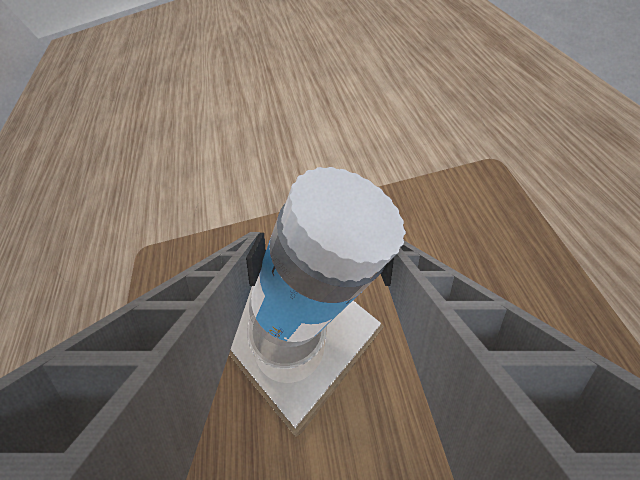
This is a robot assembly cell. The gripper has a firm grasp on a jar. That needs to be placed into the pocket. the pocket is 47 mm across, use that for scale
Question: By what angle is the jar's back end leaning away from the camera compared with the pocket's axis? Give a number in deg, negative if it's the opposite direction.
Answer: -7

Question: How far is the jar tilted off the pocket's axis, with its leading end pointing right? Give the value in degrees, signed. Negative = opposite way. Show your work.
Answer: Leading end at [287, 308]
50 mm back along its center line: [314, 265]
If it were straight, that would be at [281, 256]
The difference has a component of 31.4 px right
At about 2.22 px/mm, that's 31.4 / 2.22 = 14.1 mm
Its back end leans asin(14.1 / 50) = 16° that way, so its leading end points left
Answer: -16

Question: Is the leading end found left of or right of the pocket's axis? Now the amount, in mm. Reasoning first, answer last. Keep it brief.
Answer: Leading end at [287, 308], pocket at [287, 326]
Gap along the axis ≈ 29.7 mm
Pushed straight in, it lands at [289, 328]
Its miss has a component of 2.3 px right
Scale that way ≈ 1.5 px/mm
Offset = 2.3 / 1.5 = 1.5 mm
Answer: right, 1.5 mm

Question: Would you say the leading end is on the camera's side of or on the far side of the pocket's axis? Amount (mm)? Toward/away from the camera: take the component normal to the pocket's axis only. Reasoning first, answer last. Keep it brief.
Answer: Leading end at [287, 308], pocket at [287, 326]
Gap along the axis ≈ 29.7 mm
Pushed straight in, it lands at [289, 328]
Its miss has a component of 2.5 px towards the camera
Scale that way ≈ 1.42 px/mm
Offset = 2.5 / 1.42 = 1.8 mm
Answer: camera's side, 1.8 mm
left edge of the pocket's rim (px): [252, 332]
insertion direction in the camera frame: [-0.04, 0.65, 0.75]
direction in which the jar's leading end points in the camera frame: [-0.34, 0.58, 0.75]
